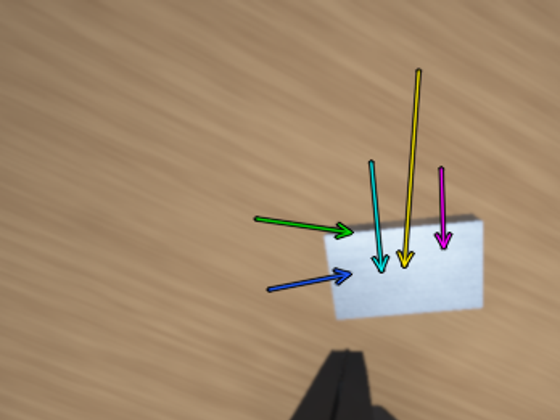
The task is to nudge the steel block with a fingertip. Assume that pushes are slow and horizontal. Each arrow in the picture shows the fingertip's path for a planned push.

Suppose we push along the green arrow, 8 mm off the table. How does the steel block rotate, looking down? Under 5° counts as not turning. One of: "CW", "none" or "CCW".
CW
